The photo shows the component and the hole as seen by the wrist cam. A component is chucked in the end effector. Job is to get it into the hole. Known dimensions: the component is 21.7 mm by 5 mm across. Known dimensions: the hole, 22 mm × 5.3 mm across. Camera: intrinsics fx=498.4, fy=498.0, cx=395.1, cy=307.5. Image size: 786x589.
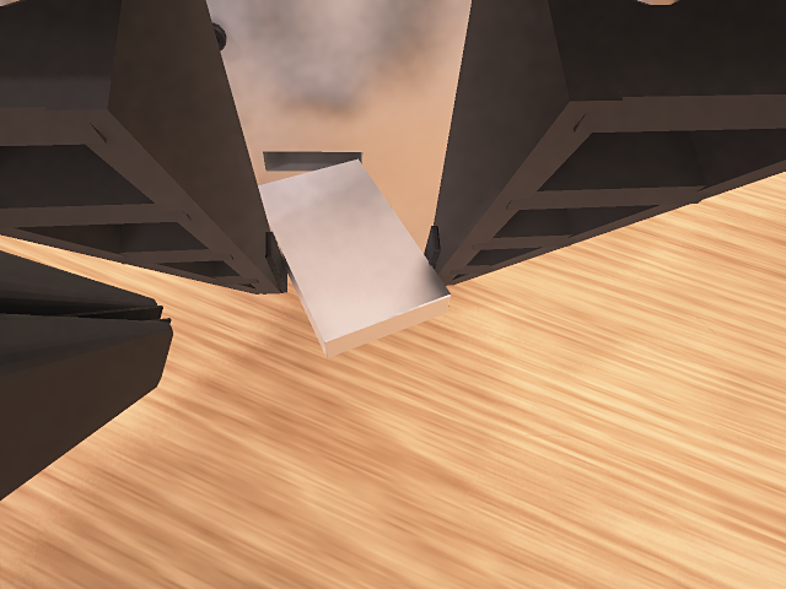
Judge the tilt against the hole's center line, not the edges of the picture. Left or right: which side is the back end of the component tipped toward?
Right
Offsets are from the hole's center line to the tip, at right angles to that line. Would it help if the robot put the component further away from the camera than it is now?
Yes
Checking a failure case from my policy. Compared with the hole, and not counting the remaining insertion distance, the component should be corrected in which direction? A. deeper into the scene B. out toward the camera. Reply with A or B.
A
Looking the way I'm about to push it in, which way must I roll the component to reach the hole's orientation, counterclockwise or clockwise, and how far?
Clockwise, 2°.
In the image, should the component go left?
No
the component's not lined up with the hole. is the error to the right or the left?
to the left
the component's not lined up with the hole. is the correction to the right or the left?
to the right
